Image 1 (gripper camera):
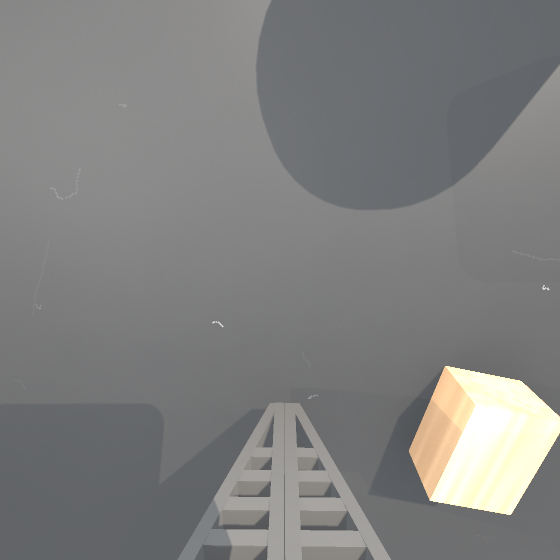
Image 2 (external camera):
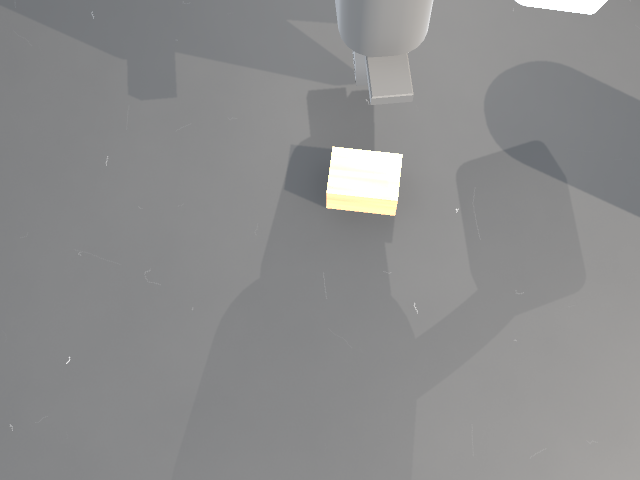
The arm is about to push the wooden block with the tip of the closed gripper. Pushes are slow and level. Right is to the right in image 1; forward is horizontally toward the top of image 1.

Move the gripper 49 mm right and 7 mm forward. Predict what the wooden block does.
It slides, and turns clockwise by about 30° (seen from above).
